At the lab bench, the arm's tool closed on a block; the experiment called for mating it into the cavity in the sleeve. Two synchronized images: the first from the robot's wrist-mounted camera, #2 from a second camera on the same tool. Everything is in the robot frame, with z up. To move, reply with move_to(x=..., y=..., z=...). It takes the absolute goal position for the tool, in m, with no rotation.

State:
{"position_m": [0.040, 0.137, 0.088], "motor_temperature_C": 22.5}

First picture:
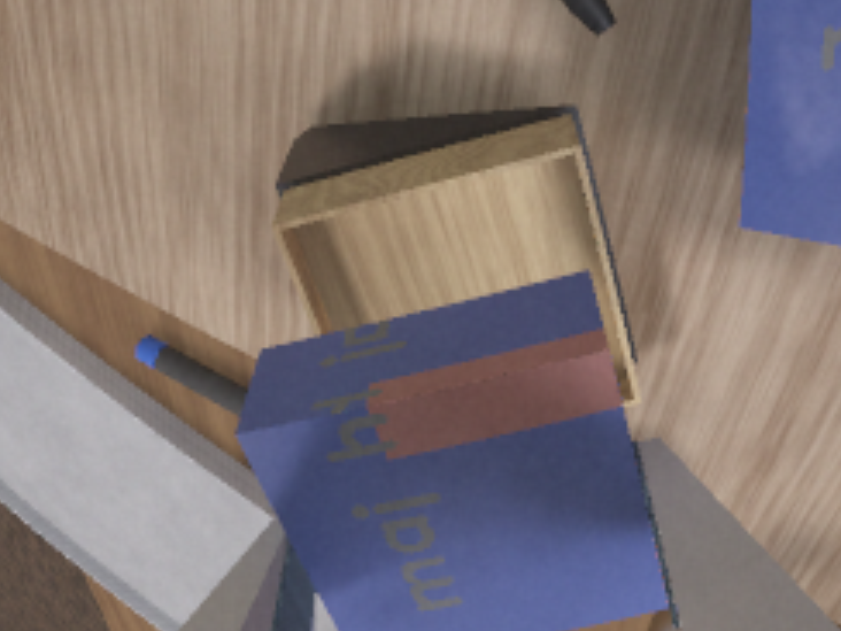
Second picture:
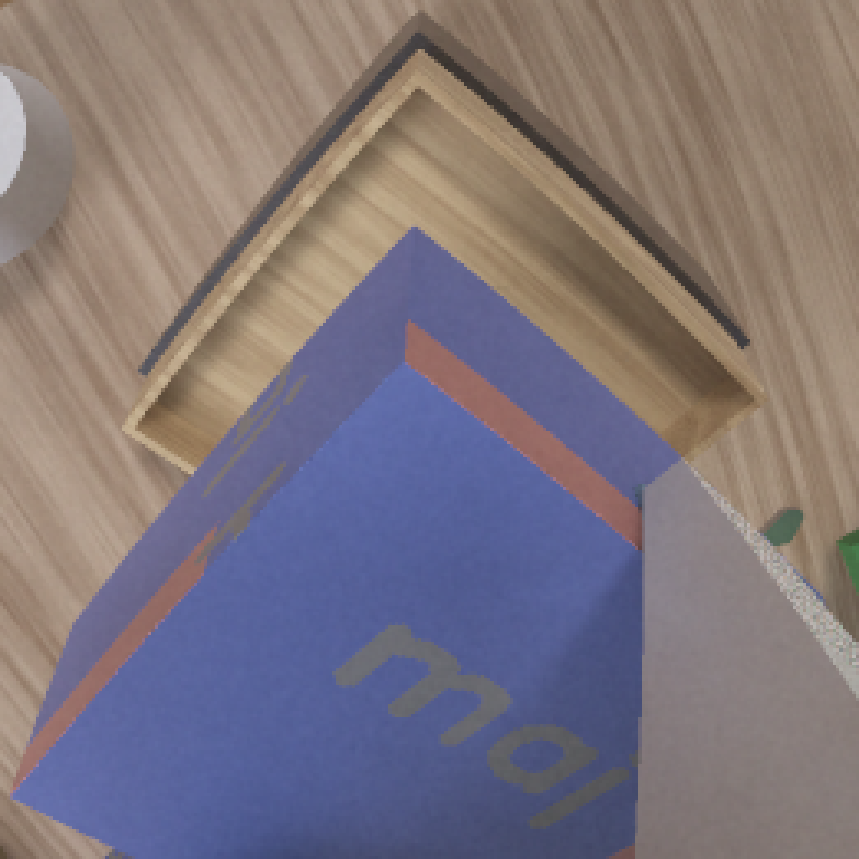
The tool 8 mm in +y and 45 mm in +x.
move_to(x=0.085, y=0.145, z=0.088)
